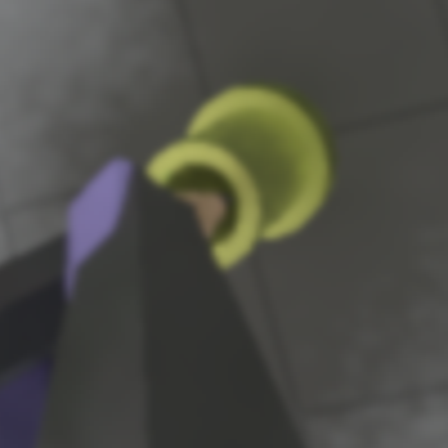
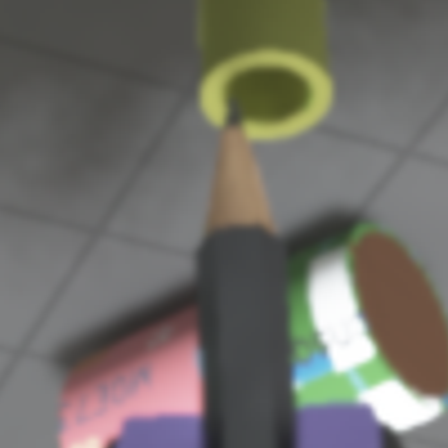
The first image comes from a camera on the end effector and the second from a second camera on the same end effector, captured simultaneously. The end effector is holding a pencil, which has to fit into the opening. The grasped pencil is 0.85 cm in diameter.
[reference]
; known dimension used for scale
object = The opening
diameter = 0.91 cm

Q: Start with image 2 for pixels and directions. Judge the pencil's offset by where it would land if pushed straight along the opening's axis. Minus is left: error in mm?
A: -3.5 mm
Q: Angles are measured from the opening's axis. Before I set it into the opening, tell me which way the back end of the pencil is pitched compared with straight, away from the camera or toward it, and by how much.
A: Away from the camera by 4°
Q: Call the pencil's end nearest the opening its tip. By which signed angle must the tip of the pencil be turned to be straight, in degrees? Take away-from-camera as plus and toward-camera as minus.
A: +4°
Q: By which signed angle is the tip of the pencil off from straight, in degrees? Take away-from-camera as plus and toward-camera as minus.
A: -4°
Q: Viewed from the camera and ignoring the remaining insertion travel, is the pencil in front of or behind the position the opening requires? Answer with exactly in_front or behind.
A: in_front
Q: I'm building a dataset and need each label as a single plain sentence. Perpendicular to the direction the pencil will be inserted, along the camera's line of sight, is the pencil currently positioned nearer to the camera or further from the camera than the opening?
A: It is positioned nearer to the camera.
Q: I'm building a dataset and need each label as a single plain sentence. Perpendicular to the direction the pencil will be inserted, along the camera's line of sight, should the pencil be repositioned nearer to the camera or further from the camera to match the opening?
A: It should be repositioned further from the camera.
